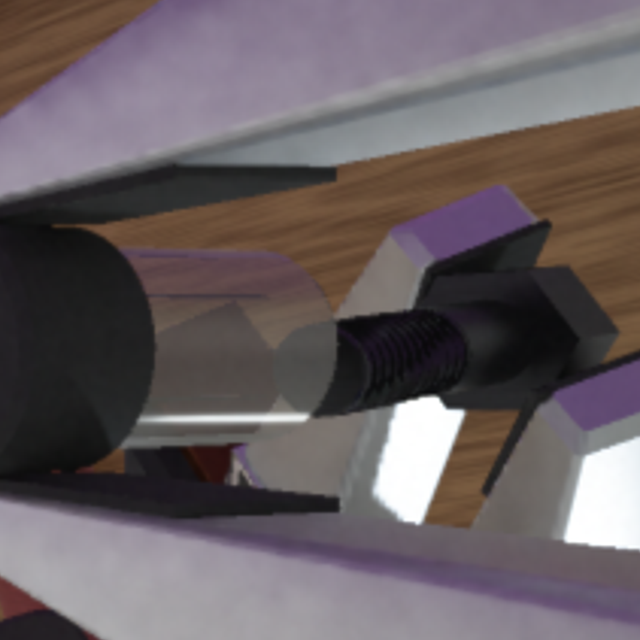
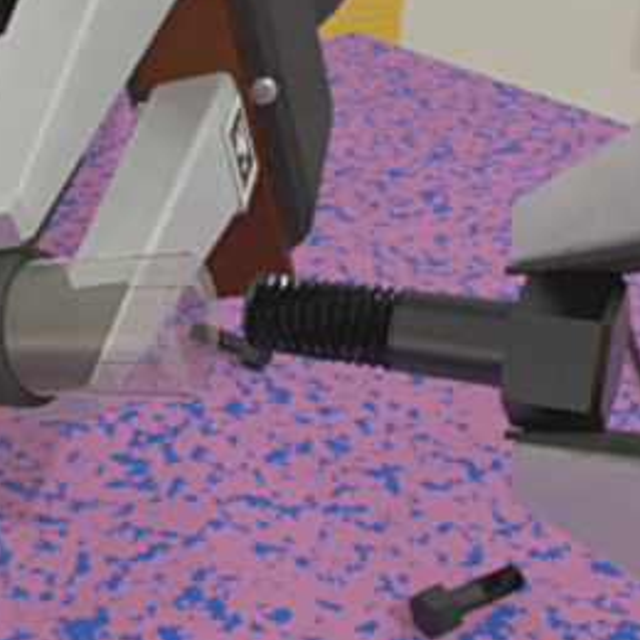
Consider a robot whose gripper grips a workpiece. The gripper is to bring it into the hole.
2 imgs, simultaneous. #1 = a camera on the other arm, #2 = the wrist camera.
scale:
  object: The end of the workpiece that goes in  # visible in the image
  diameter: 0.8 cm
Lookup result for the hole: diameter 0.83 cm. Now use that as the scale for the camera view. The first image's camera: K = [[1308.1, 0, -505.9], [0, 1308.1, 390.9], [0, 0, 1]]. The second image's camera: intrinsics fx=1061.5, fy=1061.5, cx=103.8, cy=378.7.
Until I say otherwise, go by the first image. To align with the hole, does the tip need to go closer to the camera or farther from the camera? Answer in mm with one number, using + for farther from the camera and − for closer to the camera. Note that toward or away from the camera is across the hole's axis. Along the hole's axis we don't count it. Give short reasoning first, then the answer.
The first image: tip at x=316, y=371, hole at x=250, y=346
The second image: tip at x=257, y=311, hole at x=191, y=325
Let g be the gap along the axis, d the offset away from the first image's camera, and s the offset downward in the first image
s ≈ 2.1 mm
In the first image it looks 4.6 mm out along the axis: 0.65 g - 0.76 d + 0.01 s = 4.6
In the second image it looks 6.5 mm out along the axis: 0.91 g - 0.34 d - 0.24 s = 6.5
Solving: g = 8.0 mm, d = 0.8 mm
So: -0.8
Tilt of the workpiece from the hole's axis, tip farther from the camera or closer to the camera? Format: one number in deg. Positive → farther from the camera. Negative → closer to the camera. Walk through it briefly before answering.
Tip at x=316, y=371
30 mm back along its center line: x=515, y=337
If it were straight, that would be at x=563, y=365
The difference has a component of 45.3 px farther from the camera
At about 12.0 px/mm, that's 45.3 / 12.0 = 3.8 mm
Its rear end leans asin(3.8 / 30) = 7° that way, so its tip points closer to the camera
So: -7
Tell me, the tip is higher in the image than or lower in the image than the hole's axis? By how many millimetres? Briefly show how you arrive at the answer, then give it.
Tip at x=316, y=371, hole at x=250, y=346
Gap along the axis ≈ 8.0 mm
Pushed straight in, it lands at x=242, y=372
Its miss has a component of 26.2 px down in the image
Scale that way ≈ 12.62 px/mm
Offset = 26.2 / 12.62 = 2.1 mm
So: Lower, 2.1 mm
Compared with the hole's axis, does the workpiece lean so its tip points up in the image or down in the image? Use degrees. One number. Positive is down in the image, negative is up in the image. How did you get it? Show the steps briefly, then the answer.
Tip at x=316, y=371
30 mm back along its center line: x=515, y=337
If it were straight, that would be at x=563, y=365
The difference has a component of 29.1 px up in the image
At about 11.06 px/mm, that's 29.1 / 11.06 = 2.6 mm
Its rear end leans asin(2.6 / 30) = 5° that way, so its tip points down in the image
So: 5
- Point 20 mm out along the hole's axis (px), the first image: x=429, y=343
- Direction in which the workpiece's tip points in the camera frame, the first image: [-0.89, 0.11, -0.45]
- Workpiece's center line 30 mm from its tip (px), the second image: x=583, y=354
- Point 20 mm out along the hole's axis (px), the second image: x=384, y=321
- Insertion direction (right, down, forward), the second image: [-0.87, -0.01, 0.49]
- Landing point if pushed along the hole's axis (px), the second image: x=184, y=312
